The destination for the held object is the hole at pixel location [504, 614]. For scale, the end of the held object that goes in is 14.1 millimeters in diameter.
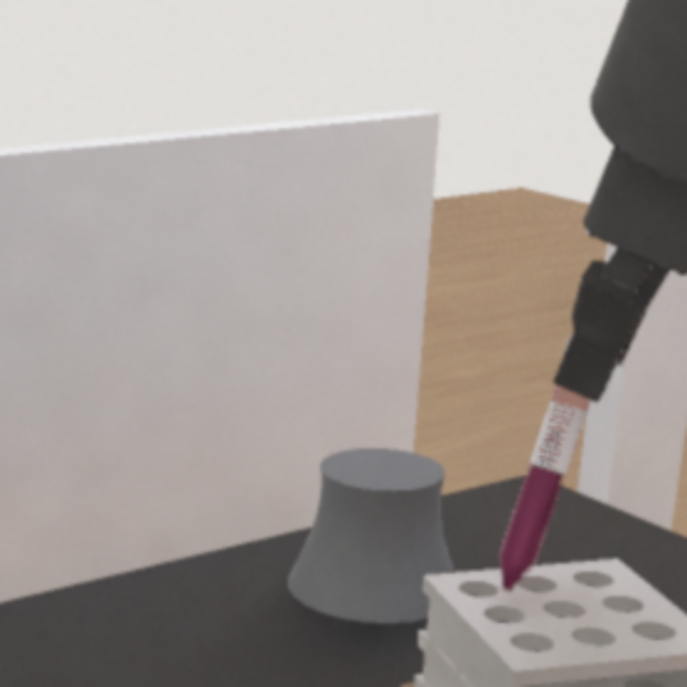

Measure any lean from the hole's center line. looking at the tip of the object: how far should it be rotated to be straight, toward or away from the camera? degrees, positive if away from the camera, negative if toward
+22°
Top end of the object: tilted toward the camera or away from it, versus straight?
Away
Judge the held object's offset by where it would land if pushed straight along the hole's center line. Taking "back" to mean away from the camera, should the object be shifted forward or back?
forward
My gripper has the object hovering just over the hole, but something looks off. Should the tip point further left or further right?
Further right.
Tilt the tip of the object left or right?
Right
